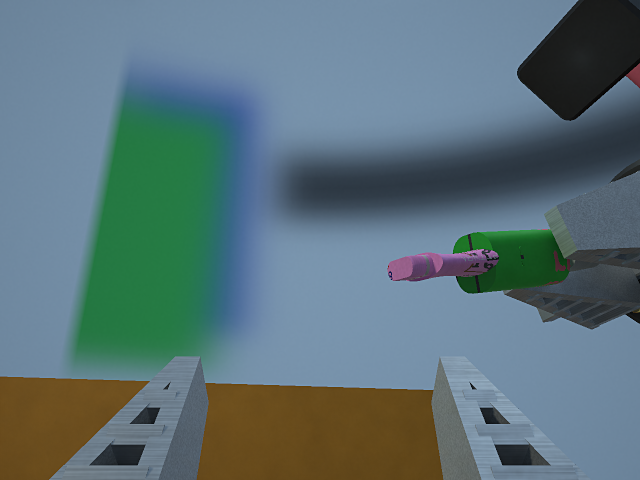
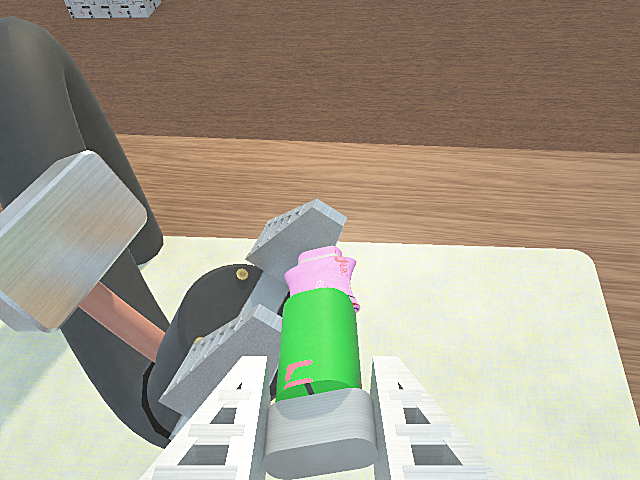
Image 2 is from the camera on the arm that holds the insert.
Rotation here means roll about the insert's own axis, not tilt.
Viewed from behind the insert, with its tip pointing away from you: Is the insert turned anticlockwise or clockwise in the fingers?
anticlockwise
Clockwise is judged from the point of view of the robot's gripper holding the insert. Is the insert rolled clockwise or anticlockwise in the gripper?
anticlockwise
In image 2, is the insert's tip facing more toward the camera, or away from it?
away
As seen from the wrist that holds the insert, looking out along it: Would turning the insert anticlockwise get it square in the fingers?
no
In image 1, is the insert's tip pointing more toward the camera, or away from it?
toward
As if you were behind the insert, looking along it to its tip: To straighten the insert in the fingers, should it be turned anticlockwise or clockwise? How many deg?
clockwise, 16°
